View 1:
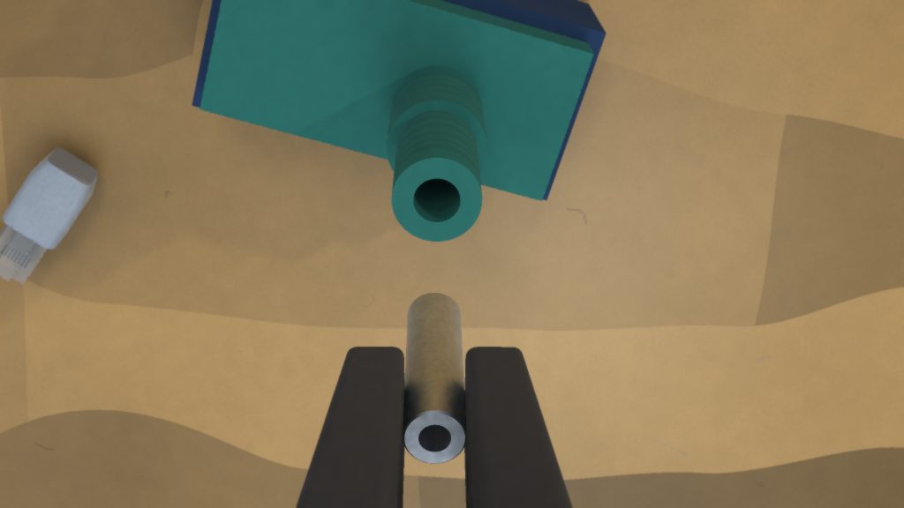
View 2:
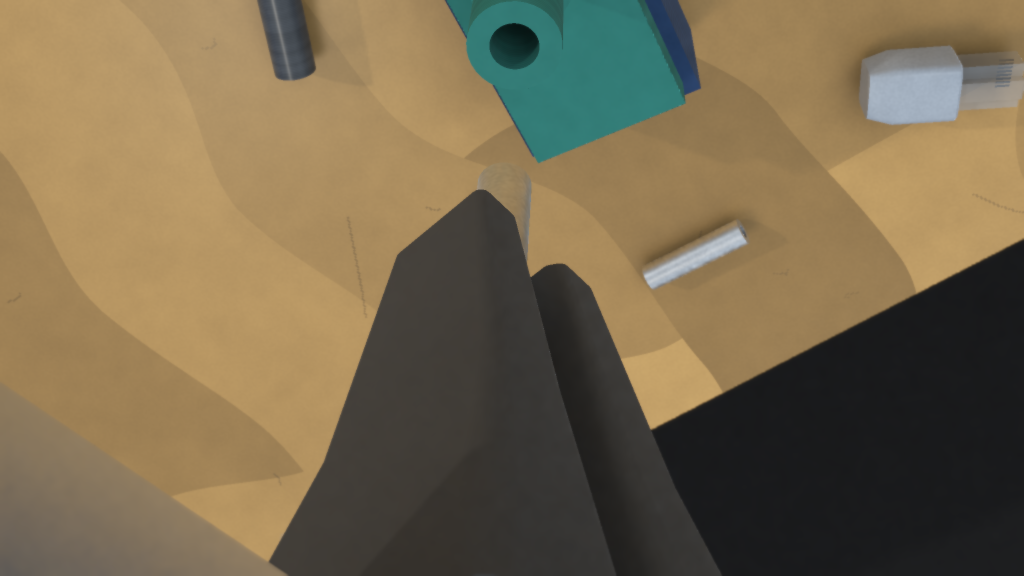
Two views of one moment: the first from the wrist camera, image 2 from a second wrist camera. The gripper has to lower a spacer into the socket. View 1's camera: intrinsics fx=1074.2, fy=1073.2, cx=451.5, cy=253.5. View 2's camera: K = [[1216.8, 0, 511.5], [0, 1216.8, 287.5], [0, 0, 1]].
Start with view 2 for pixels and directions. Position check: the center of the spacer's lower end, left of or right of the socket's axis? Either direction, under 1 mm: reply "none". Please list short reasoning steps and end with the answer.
Tip at (504, 185), socket at (514, 46)
Gap along the axis ≈ 42.3 mm
Pushed straight in, it lands at (516, 47)
Its miss has a component of 2.1 px right
Scale that way ≈ 6.05 px/mm
Offset = 2.1 / 6.05 = 0.3 mm
Answer: none
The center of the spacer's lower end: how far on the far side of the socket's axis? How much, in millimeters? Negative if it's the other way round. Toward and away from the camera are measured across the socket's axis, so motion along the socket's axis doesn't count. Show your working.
View 2: tip at (504, 185), socket at (514, 46)
View 1: tip at (434, 316), socket at (436, 200)
Let g be the gap along the axis, d the offset away from view 2's camera, and s the offset to the right in view 2
s ≈ 0.4 mm
In view 2 it looks 18.8 mm out along the axis: 0.44 g + 0.9 d = 18.8
In view 1 it looks 16.2 mm out along the axis: 0.38 g - 0.68 d + 0.63 s = 16.2
Solving: g = 42.3 mm, d = 0.2 mm
Answer: 0.2
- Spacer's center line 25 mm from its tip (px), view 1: (434, 416)
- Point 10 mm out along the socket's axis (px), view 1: (436, 223)
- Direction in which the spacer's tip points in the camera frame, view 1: [-0.02, -0.43, 0.90]
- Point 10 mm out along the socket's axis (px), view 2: (511, 74)
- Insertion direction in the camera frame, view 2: [0.04, -0.60, 0.80]
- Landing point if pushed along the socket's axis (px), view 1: (434, 200)
